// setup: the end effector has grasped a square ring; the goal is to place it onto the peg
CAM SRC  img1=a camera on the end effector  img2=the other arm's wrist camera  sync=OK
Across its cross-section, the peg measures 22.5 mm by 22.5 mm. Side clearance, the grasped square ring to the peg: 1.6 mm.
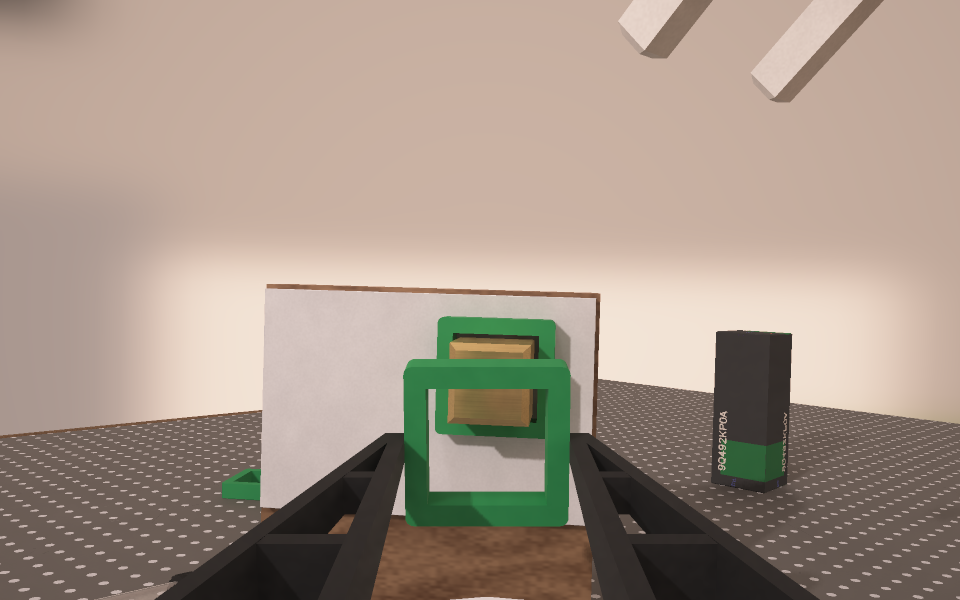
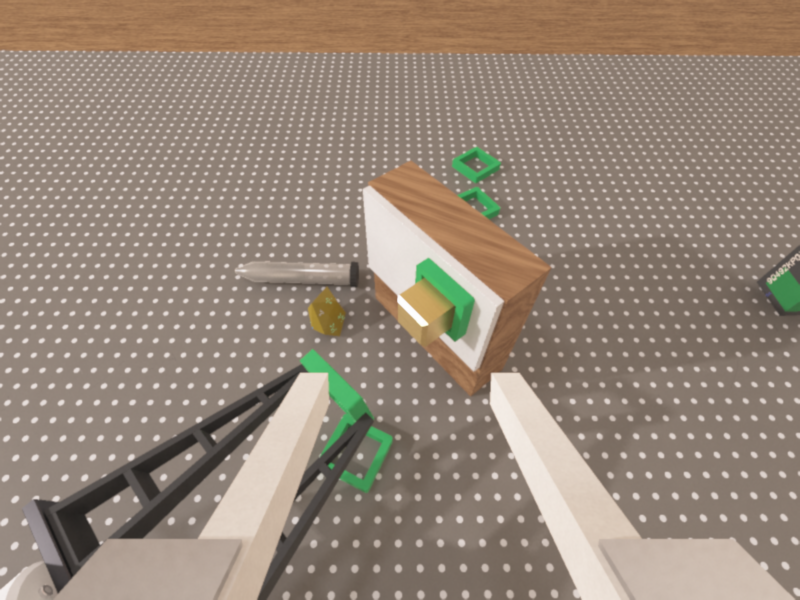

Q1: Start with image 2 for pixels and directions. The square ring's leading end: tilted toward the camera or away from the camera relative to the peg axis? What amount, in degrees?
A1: Toward, 5°
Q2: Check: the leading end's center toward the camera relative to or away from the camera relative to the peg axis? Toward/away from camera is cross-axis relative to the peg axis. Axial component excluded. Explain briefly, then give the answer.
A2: Leading end at (344, 384), peg at (409, 323)
Gap along the axis ≈ 43.9 mm
Pushed straight on, it lands at (414, 334)
Its miss has a component of 2.5 px away from the camera
Scale that way ≈ 0.69 px/mm
Offset = 2.5 / 0.69 = 3.6 mm
Answer: Away
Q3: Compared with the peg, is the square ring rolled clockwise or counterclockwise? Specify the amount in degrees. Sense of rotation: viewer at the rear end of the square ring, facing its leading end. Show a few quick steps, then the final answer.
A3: Across its leading end, its midline runs from (321, 362) to (369, 409)
Matched to the peg, that would run from (321, 361) to (369, 409)
So it's rolled about 1° counterclockwise
Answer: Counterclockwise, 1°
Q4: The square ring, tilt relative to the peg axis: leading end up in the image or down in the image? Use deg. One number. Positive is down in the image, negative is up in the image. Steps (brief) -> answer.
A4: Leading end at (344, 384)
10 mm back along its center line: (329, 399)
If it were straight, that would be at (327, 397)
The difference has a component of 3.1 px down in the image
At about 2.13 px/mm, that's 3.1 / 2.13 = 1.5 mm
Its rear end leans asin(1.5 / 10) = 9° that way, so its leading end points up in the image
Answer: -9
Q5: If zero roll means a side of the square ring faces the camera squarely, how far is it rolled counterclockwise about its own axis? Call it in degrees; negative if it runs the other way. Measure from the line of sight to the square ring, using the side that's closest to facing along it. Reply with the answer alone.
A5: 23
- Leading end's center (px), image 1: (486, 435)
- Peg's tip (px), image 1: (488, 385)
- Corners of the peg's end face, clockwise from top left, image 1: (455, 350), (523, 352), (521, 420), (453, 417)
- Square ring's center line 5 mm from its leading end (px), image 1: (486, 443)
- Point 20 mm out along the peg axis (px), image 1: (480, 394)
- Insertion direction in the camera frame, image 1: [0.10, -0.02, 0.99]
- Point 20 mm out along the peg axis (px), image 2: (378, 345)
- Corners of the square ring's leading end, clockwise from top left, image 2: (312, 347), (362, 397), (375, 419), (330, 374)
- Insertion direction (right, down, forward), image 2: [0.77, -0.52, 0.37]
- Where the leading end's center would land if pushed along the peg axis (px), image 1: (503, 407)
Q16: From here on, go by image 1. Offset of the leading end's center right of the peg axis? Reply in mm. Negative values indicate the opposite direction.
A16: 4.1
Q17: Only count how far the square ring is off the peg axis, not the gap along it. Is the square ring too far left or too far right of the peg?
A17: right
